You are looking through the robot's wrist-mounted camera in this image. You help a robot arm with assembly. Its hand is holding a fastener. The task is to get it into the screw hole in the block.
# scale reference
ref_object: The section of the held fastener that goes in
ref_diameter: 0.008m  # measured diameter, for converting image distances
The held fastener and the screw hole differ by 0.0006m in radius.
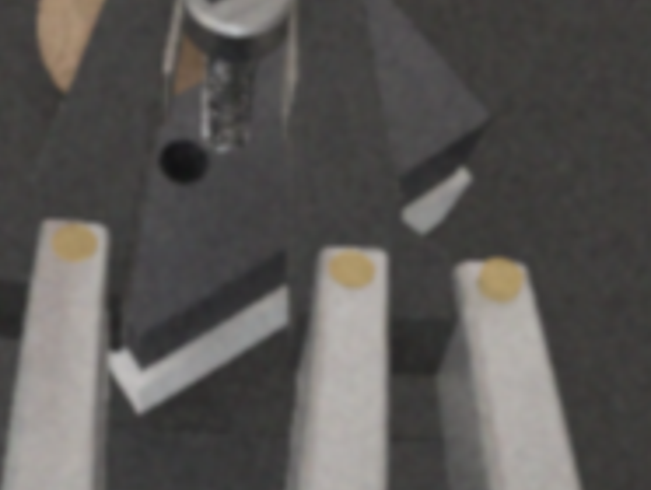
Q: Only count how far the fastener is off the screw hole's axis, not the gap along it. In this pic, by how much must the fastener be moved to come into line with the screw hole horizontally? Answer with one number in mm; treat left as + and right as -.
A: +6 mm
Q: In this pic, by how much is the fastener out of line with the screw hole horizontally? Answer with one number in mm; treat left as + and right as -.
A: -6 mm
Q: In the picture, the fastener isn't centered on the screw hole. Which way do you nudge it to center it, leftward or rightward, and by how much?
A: Leftward, 6 mm
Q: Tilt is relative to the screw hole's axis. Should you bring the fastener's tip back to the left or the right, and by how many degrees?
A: The left, 2°
